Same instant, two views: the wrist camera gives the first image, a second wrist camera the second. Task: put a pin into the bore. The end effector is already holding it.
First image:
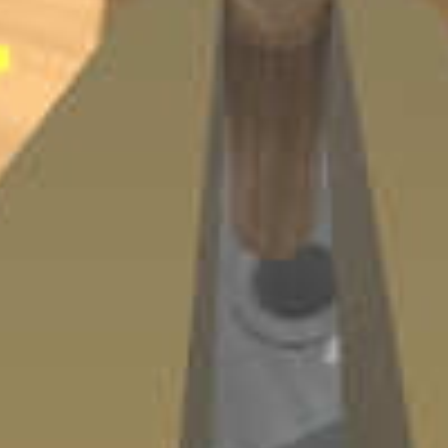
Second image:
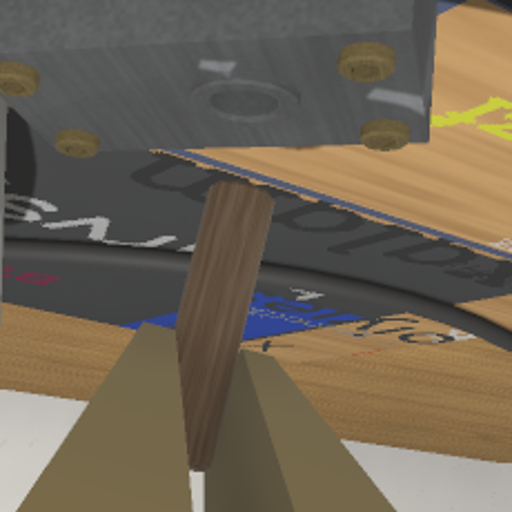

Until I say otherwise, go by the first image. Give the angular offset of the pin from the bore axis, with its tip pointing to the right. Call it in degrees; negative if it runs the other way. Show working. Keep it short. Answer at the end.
Tip at (272, 222)
30 mm back along its center line: (276, 45)
If it were straight, that would be at (222, 49)
The difference has a component of 53.2 px to the right
At about 12.19 px/mm, that's 53.2 / 12.19 = 4.4 mm
Its rear end leans asin(4.4 / 30) = 8° that way, so its tip points to the left
=> -8

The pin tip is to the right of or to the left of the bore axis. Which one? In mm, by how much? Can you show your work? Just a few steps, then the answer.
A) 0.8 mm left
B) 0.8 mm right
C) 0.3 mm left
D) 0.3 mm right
Tip at (272, 222), bore at (295, 276)
Gap along the axis ≈ 11.3 mm
Pushed straight in, it lands at (287, 275)
Its miss has a component of 8.2 px to the left
Scale that way ≈ 9.73 px/mm
Offset = 8.2 / 9.73 = 0.8 mm
=> A

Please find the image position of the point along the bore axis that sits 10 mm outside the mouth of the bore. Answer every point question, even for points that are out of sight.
(283, 230)

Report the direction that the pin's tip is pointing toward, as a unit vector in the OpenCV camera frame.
[0.01, 0.58, 0.82]

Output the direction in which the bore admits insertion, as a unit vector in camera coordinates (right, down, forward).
[0.16, 0.56, 0.81]

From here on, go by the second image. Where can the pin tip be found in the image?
(242, 191)

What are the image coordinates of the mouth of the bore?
(243, 106)

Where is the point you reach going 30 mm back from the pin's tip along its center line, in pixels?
(188, 414)

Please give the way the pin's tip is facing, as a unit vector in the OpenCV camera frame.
[0.24, -0.96, 0.13]

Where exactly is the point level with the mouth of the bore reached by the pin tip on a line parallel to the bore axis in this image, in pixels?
(250, 108)
